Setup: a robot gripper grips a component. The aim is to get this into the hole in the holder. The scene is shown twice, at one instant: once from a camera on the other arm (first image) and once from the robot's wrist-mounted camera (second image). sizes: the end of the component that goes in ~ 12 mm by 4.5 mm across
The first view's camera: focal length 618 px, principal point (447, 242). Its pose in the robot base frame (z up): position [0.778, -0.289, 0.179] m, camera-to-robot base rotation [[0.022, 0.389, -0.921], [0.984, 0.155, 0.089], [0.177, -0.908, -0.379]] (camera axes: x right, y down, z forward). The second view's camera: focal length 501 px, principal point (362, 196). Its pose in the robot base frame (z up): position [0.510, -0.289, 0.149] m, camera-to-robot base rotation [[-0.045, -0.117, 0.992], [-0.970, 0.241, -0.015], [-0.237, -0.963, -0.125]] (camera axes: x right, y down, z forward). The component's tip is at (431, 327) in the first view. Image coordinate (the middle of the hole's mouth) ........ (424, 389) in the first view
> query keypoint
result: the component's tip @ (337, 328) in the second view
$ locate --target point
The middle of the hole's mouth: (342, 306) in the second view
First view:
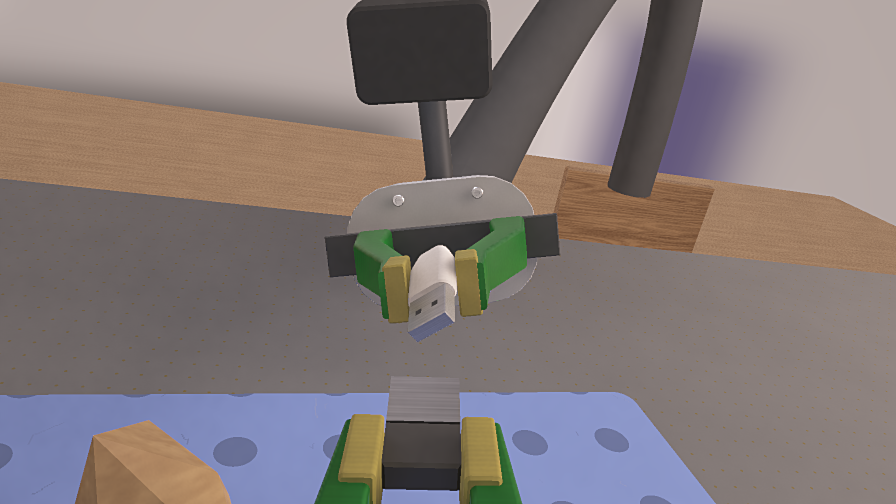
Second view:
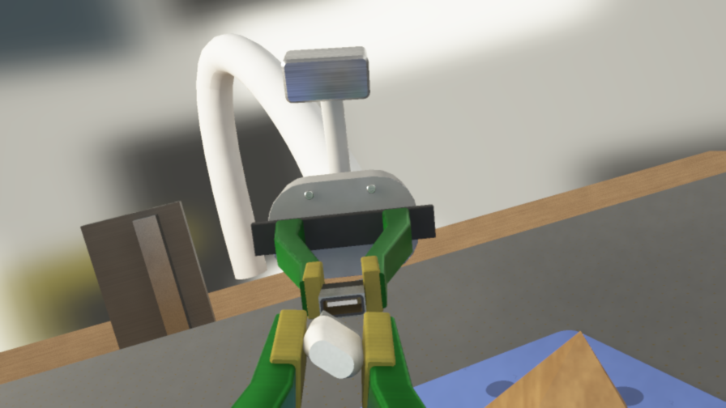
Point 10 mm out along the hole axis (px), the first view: (426, 360)
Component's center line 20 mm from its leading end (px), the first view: (432, 280)
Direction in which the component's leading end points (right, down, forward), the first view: [0.00, 0.55, -0.84]
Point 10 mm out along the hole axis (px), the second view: (341, 314)
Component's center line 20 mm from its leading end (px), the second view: (334, 345)
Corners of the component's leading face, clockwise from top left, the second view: (323, 309), (360, 332), (351, 347), (314, 323)
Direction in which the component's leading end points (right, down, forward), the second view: [-0.01, 0.06, 1.00]
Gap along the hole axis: 0.0234 m
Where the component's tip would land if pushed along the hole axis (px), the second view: (339, 308)
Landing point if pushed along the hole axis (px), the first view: (428, 391)
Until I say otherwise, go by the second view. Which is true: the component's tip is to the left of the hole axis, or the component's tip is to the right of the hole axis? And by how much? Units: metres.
0.0008 m left
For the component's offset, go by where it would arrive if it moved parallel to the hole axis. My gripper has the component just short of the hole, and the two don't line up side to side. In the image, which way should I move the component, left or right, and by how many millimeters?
Right, 0.8 mm
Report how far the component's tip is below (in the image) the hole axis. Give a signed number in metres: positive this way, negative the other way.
0.0006
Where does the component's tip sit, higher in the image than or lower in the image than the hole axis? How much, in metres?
0.0006 m lower
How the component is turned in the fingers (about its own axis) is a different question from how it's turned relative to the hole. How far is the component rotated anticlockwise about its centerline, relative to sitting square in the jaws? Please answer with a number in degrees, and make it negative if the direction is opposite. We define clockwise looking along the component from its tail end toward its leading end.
-30
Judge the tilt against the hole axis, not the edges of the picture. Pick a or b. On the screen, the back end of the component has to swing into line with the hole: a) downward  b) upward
a
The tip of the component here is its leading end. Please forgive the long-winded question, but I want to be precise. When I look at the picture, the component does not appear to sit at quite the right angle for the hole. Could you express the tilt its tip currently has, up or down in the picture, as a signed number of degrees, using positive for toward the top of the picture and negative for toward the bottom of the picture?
-4°
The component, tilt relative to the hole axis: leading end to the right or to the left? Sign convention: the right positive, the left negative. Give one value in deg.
1
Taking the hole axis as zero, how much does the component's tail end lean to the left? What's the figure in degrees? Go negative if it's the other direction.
1
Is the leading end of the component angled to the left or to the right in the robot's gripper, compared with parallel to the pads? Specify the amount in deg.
2 deg right
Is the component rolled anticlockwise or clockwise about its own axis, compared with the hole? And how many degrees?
38 deg clockwise
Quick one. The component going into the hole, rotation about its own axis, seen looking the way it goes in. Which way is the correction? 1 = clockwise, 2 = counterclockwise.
2
